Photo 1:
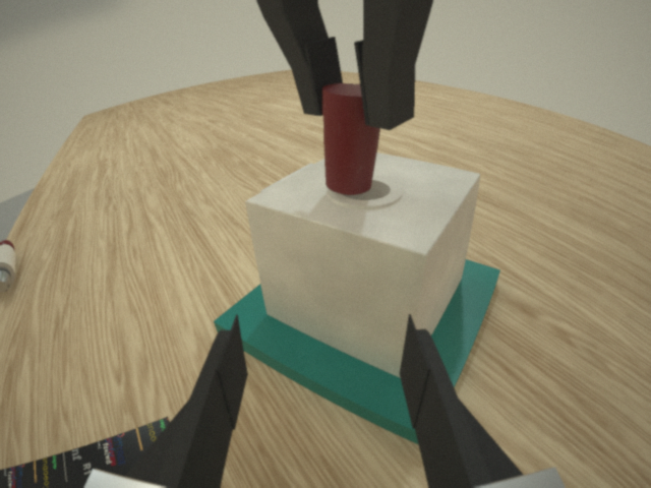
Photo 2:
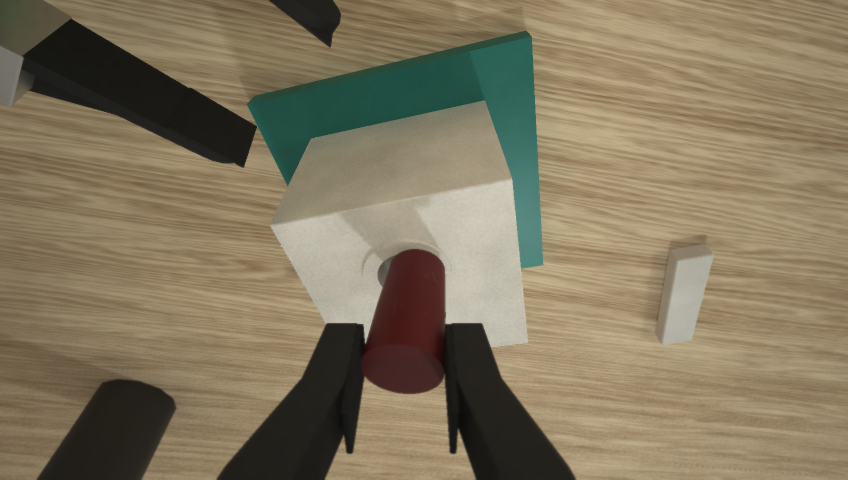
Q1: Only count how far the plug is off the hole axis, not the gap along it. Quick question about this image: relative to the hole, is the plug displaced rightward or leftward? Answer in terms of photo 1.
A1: It's displaced leftward.
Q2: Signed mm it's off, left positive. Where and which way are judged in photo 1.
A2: 6.6 mm
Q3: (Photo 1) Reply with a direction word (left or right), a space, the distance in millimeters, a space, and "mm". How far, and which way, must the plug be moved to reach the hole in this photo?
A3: right 6.6 mm
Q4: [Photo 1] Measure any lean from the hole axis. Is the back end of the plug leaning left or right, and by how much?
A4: Right, 4°
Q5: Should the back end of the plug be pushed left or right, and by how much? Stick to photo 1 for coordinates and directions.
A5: Left, 4°
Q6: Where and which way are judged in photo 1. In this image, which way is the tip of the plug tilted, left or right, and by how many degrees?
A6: Left, 4 degrees
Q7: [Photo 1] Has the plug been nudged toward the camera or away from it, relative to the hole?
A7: Toward it
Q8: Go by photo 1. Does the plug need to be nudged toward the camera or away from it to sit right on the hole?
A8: Away from it
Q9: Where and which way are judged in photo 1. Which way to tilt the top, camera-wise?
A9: Away from the camera.
